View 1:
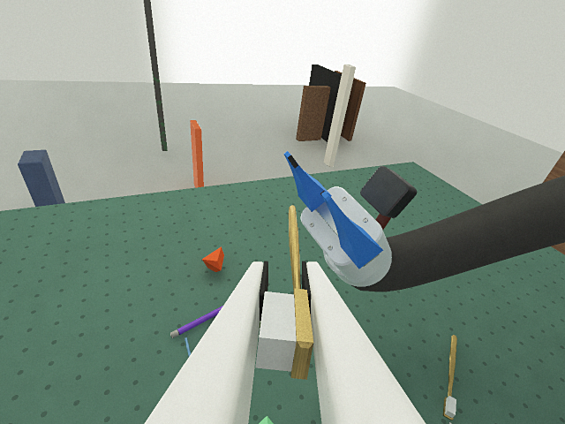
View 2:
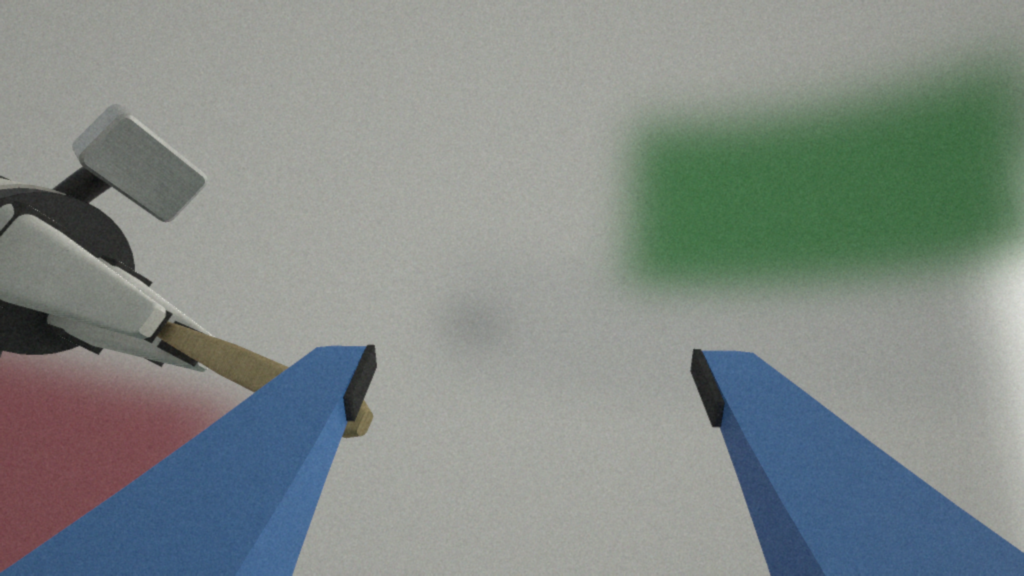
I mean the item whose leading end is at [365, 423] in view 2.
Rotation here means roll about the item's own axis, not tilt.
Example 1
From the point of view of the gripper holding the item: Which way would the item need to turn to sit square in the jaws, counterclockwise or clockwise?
Counterclockwise
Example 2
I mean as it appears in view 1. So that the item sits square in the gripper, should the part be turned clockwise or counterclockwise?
Counterclockwise
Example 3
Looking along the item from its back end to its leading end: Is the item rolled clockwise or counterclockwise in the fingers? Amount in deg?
7° clockwise
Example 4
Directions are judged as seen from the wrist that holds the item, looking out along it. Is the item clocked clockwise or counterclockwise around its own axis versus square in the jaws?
Clockwise
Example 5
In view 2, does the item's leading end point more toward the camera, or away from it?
Toward
